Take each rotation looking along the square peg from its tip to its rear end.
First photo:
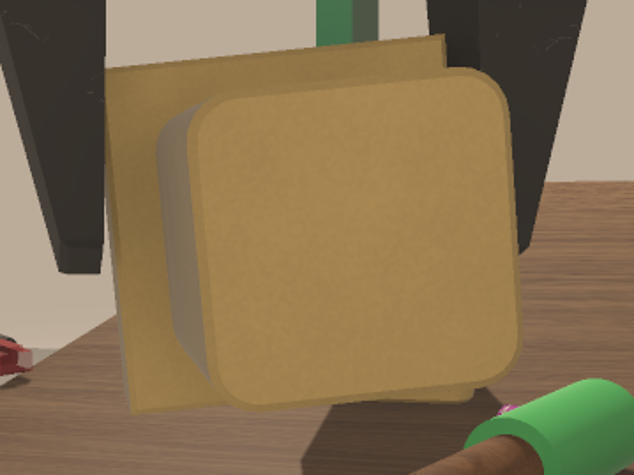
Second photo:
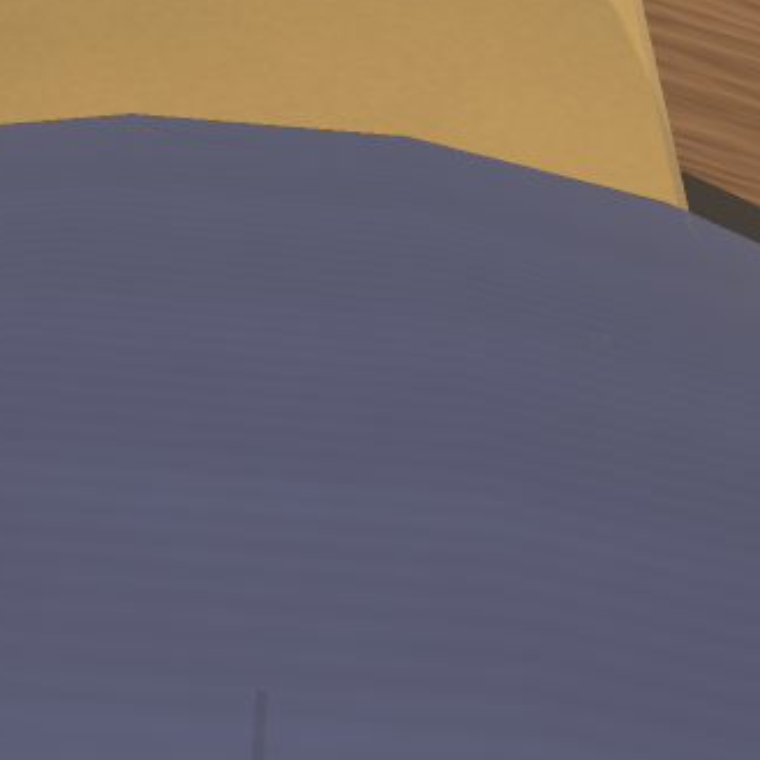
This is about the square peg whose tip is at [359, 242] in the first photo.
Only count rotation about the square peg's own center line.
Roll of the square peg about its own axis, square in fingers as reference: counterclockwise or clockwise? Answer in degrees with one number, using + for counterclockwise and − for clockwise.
7.0

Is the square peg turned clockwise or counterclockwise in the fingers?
Counterclockwise
